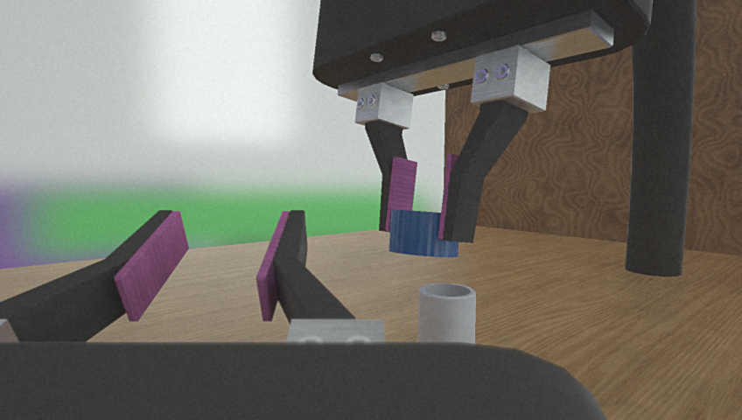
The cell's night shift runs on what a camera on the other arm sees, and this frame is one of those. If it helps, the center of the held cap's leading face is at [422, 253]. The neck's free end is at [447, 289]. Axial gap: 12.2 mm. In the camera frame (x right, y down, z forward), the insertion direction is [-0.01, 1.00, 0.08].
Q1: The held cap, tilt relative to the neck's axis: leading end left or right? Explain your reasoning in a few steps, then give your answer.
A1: Leading end at [422, 253]
10 mm back along its center line: [424, 229]
If it were straight, that would be at [423, 229]
The difference has a component of 1.3 px right
At about 2.45 px/mm, that's 1.3 / 2.45 = 0.5 mm
Its tail end leans asin(0.5 / 10) = 3° that way, so its leading end points left
So: left
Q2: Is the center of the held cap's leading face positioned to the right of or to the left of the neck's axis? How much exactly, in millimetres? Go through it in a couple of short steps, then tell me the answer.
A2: Leading end at [422, 253], neck at [447, 289]
Gap along the axis ≈ 12.2 mm
Pushed straight on, it lands at [422, 282]
Its miss has a component of 24.8 px left
Scale that way ≈ 2.52 px/mm
Offset = 24.8 / 2.52 = 9.8 mm
So: left, 9.8 mm
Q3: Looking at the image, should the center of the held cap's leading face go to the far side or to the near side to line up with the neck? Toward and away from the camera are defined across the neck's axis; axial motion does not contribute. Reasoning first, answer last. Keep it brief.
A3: Leading end at [422, 253], neck at [447, 289]
Gap along the axis ≈ 12.2 mm
Pushed straight on, it lands at [422, 282]
Its miss has a component of 6.1 px to the far side
Scale that way ≈ 0.64 px/mm
Offset = 6.1 / 0.64 = 9.5 mm
So: near side
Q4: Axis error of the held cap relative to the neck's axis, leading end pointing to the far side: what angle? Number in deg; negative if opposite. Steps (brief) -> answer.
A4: If it were straight, the held cap would be seen about 79° from end-on
It's seen about 86° from end-on
Its tail end leans 86 - 79 = 7° to the far side, so its leading end points to the near side
So: -7
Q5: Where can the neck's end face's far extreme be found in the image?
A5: [446, 283]
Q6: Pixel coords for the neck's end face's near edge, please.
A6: [447, 297]
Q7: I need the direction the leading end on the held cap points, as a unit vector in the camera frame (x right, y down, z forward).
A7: [-0.07, 1.00, -0.03]
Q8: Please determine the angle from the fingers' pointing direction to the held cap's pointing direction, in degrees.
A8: 2°
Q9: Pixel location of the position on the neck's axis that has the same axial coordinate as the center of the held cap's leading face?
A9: [447, 258]
